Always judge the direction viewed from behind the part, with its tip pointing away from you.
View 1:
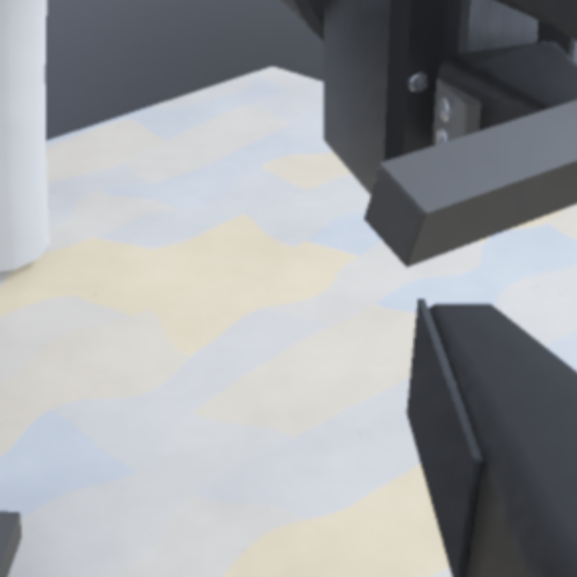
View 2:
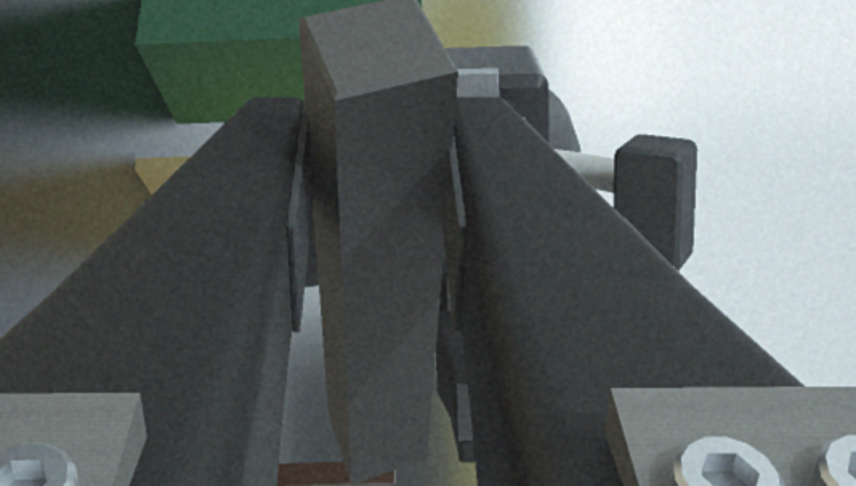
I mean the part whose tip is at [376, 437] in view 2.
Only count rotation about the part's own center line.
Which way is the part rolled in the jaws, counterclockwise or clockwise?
counterclockwise

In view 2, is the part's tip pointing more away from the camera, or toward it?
away

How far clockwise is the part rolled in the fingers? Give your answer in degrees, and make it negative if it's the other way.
-19
